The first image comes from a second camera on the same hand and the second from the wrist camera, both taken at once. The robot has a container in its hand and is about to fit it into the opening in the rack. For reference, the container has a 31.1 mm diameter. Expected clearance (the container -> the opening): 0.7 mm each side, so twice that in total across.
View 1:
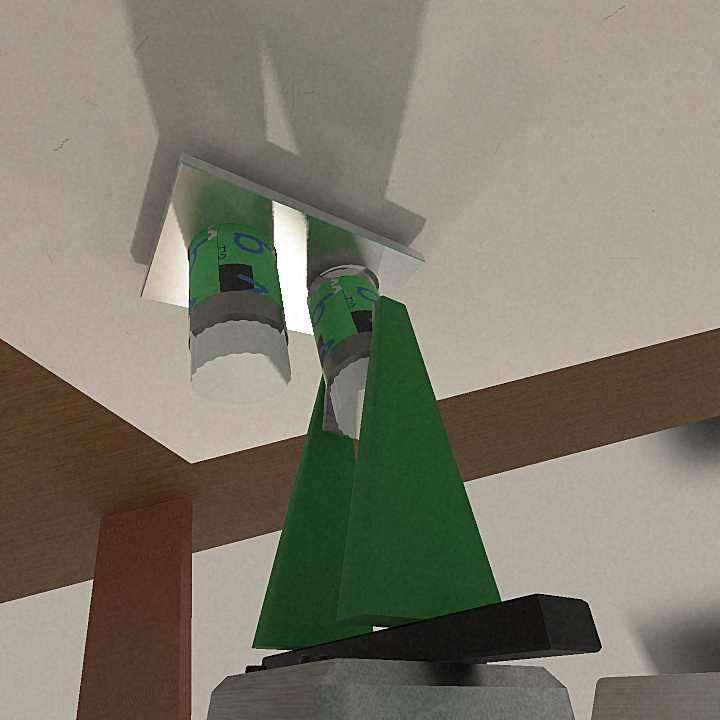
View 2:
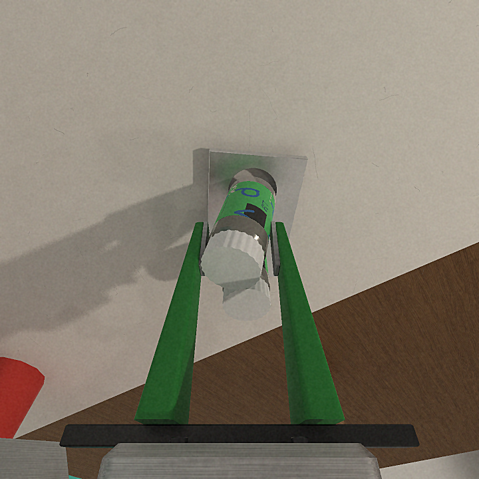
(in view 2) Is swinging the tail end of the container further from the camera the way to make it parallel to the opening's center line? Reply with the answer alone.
No
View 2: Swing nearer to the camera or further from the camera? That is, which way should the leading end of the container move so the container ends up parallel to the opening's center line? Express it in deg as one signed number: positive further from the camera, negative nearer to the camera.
+4.1
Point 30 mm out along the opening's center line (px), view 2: [254, 214]
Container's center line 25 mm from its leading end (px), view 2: [245, 218]
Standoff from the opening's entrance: 3.1 mm
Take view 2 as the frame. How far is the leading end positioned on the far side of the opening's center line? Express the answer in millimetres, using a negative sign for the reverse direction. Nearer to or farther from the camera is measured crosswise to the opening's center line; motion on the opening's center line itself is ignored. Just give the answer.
+2.0
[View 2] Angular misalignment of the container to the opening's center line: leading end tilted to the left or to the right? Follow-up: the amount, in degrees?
11.7 degrees right
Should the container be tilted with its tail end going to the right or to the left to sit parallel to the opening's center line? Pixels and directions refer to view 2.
Right
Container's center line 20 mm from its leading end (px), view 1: [350, 324]
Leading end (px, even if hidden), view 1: [341, 296]
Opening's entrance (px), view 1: [343, 292]
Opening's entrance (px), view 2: [252, 191]
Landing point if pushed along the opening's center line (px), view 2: [252, 194]
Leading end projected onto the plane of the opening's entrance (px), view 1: [340, 291]
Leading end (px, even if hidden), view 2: [252, 196]
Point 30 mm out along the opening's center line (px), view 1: [358, 345]
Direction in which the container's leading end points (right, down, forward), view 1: [-0.23, -0.68, 0.70]
